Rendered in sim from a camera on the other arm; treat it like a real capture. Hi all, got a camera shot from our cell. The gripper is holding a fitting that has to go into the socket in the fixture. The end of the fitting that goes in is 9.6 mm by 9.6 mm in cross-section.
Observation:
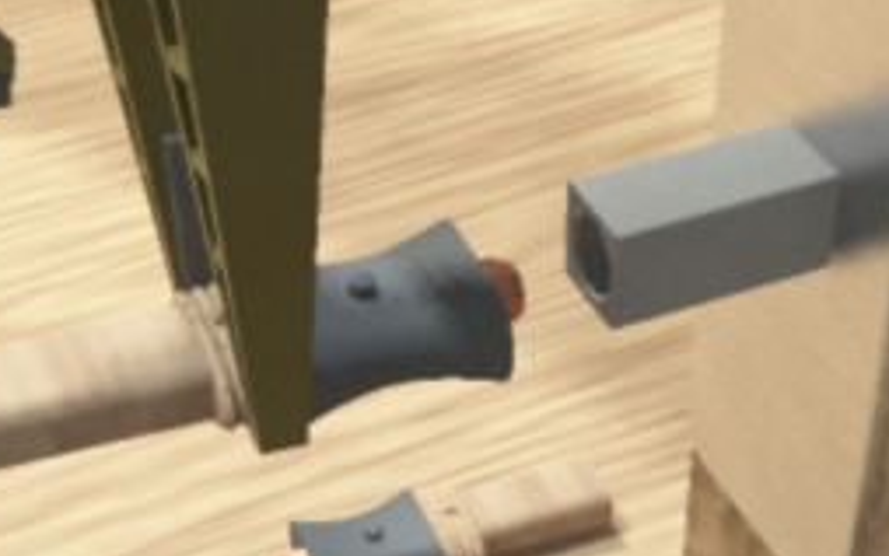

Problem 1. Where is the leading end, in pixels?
(515, 290)
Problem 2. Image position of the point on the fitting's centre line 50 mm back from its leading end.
(151, 372)
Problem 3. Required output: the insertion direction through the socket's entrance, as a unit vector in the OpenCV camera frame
[0.93, -0.30, 0.21]
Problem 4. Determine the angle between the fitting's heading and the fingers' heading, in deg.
90 deg
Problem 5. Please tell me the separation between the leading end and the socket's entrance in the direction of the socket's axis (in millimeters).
10.9 mm
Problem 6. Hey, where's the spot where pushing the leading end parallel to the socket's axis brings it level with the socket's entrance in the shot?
(590, 268)
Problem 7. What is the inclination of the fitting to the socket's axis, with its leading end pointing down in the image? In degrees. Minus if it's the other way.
3
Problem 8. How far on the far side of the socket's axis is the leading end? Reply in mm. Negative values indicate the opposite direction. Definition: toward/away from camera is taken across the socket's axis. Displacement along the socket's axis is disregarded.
1.2
